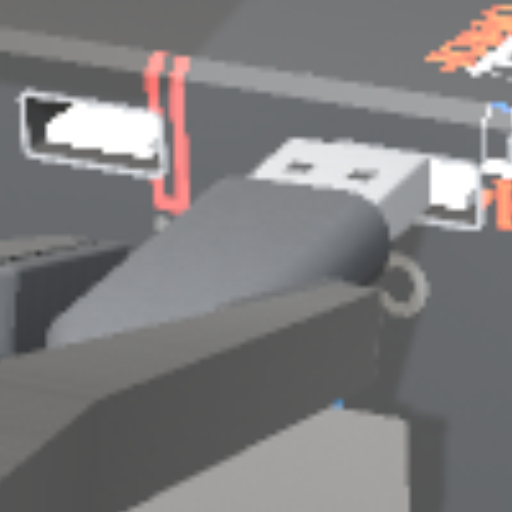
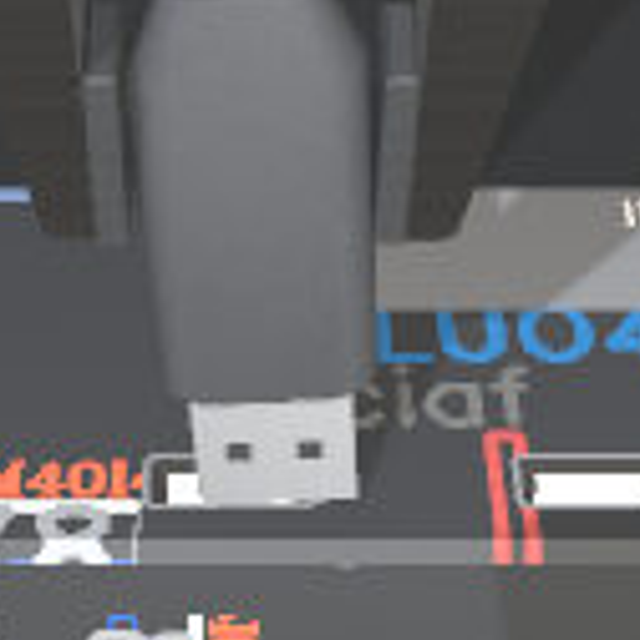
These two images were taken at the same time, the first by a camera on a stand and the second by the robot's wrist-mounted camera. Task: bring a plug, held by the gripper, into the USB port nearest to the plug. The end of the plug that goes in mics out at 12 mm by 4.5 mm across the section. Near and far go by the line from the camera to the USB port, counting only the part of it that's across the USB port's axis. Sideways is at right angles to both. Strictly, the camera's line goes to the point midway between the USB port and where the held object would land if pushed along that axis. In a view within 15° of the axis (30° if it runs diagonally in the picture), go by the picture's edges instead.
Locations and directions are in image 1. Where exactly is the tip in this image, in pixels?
(361, 171)

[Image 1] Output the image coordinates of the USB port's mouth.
(406, 185)

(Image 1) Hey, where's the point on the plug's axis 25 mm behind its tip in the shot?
(228, 291)

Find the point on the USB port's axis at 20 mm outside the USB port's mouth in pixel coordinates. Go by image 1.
(287, 278)

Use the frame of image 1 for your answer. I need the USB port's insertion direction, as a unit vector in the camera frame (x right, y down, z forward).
[0.41, -0.35, 0.84]

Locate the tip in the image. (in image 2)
(278, 483)

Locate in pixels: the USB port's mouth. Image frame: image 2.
(230, 481)

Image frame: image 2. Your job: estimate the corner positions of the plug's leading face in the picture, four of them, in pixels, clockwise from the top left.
(201, 466), (355, 459), (358, 501), (200, 508)

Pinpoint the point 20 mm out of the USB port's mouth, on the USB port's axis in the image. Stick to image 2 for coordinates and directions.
(228, 283)

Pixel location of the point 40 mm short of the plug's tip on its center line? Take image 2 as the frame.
(243, 49)

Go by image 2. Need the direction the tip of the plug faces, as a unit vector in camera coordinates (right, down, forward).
[0.07, 0.77, 0.64]

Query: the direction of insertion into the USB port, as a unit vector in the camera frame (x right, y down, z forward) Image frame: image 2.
[0.00, 0.77, 0.64]

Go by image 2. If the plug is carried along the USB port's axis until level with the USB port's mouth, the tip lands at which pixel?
(278, 488)

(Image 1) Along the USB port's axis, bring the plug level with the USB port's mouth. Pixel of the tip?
(364, 169)

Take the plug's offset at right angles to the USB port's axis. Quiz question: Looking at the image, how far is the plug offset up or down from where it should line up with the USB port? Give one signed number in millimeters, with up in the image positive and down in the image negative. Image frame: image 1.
+3.1 mm

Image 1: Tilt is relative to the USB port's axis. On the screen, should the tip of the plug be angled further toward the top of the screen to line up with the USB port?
No

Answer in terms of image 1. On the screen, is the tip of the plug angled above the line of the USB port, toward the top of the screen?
Yes

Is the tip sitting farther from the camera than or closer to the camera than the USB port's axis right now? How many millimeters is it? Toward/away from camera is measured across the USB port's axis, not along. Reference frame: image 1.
farther, 2.3 mm

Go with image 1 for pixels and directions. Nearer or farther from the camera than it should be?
farther

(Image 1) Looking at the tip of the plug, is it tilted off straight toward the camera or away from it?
Away
